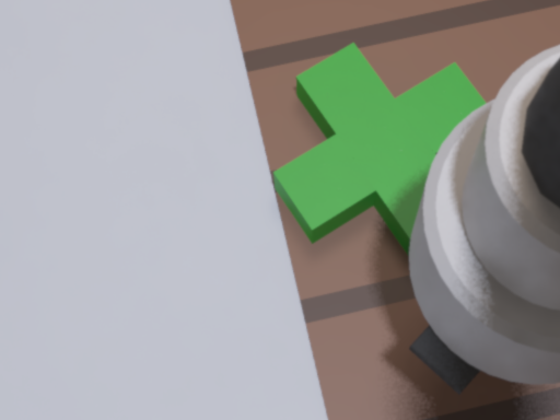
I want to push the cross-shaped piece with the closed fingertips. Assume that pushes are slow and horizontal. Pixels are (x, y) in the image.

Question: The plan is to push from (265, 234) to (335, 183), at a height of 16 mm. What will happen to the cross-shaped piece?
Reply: It slides along with almost no turn.
